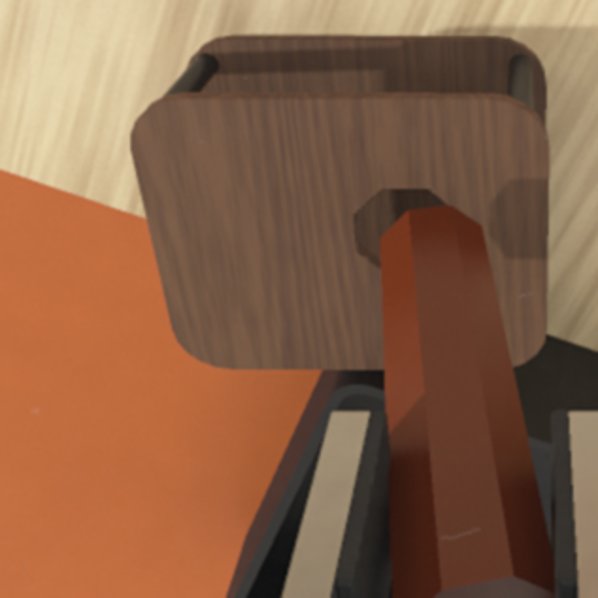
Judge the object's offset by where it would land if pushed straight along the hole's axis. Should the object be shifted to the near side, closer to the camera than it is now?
No
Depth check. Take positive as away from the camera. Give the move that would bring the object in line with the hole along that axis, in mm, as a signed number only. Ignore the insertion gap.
+4.1
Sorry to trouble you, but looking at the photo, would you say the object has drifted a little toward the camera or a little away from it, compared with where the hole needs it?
toward
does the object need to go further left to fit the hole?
yes
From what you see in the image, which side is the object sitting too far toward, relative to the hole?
The right
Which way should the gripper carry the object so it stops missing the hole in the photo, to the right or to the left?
It should carry it to the left.
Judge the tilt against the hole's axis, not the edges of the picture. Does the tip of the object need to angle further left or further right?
Further right
